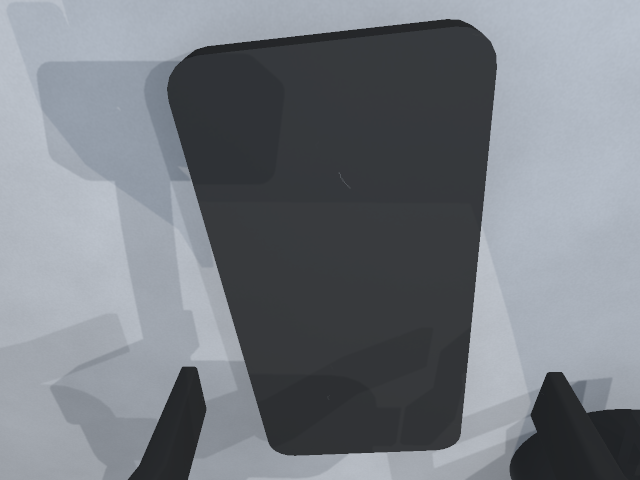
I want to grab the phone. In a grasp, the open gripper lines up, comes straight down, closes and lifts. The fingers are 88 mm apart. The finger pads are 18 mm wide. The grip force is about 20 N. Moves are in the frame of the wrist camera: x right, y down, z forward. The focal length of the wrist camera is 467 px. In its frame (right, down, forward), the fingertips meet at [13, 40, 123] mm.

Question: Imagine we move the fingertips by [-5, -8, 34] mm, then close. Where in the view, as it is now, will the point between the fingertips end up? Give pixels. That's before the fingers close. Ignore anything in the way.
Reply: [343, 334]

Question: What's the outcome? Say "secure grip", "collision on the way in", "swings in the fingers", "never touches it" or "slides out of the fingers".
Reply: secure grip

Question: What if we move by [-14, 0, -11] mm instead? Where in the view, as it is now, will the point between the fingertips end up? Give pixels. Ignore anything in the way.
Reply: [315, 407]

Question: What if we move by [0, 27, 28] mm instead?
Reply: [359, 448]

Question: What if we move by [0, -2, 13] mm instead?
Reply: [363, 371]

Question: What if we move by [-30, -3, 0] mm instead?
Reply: [252, 379]

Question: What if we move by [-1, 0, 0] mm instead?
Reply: [364, 392]

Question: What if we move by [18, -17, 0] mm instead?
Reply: [436, 328]

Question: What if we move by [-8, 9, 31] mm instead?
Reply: [334, 389]

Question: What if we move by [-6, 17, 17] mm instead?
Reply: [343, 431]
